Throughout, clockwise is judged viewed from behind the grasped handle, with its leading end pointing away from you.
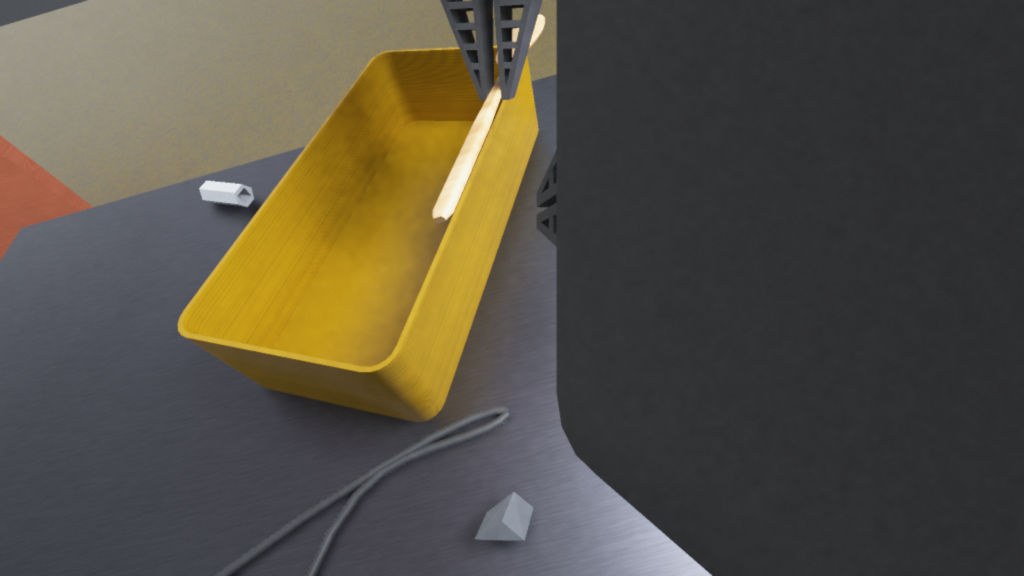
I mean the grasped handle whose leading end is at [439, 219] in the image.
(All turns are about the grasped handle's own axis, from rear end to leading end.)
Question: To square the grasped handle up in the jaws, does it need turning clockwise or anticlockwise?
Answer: Anticlockwise
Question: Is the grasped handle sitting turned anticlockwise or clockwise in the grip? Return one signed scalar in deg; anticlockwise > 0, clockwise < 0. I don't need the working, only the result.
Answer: -25
